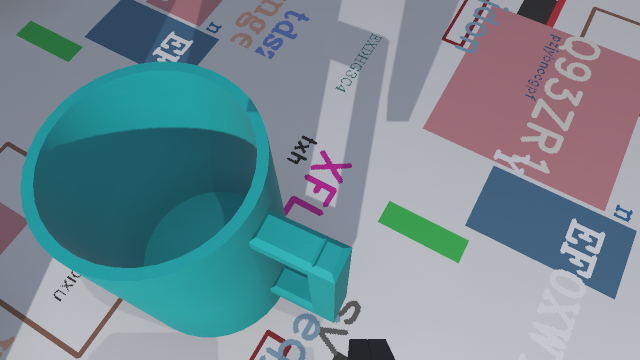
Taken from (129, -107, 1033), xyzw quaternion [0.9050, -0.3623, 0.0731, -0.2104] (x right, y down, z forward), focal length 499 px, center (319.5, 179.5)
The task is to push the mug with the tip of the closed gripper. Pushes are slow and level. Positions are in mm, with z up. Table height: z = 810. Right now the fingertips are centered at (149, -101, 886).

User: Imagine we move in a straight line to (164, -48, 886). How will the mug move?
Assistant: It slides, and turns counterclockwise by about 25° (seen from above).
